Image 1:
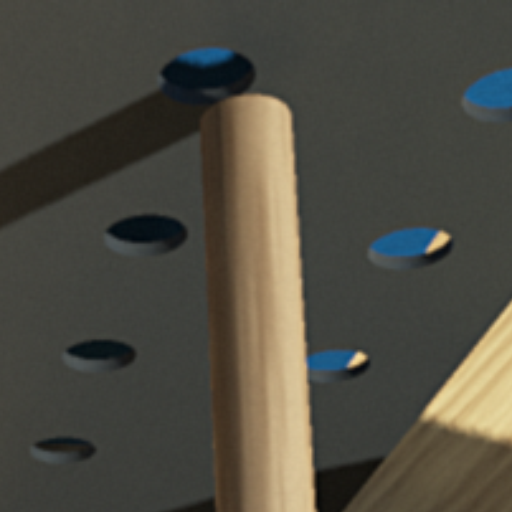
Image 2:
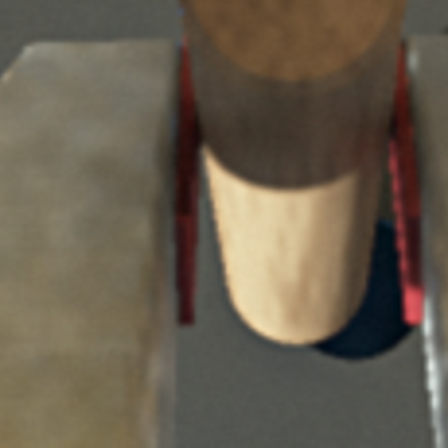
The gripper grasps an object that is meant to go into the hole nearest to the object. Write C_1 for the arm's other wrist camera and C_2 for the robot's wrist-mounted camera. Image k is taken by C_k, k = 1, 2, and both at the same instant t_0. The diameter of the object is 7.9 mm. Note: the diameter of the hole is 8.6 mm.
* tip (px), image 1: [244, 116]
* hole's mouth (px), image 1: [206, 77]
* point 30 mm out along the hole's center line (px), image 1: [221, 387]
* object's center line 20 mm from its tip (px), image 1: [255, 321]
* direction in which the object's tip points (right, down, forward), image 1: [0.00, -0.95, 0.31]
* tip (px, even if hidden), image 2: [297, 273]
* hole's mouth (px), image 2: [352, 285]
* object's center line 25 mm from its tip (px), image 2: [295, 202]
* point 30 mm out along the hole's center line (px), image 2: [360, 203]
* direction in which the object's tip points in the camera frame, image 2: [0.04, 0.38, 0.92]
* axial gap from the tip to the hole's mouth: 3.8 mm
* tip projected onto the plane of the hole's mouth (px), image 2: [297, 282]
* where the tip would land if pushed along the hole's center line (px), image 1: [242, 79]
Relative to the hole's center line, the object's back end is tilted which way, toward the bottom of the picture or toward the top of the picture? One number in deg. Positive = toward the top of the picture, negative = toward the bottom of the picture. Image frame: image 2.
0
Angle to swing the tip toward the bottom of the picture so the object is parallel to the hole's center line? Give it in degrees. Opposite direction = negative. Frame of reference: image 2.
0
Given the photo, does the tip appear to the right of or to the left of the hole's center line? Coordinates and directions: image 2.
left
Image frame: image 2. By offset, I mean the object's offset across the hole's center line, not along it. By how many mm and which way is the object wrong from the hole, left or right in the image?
3.2 mm left
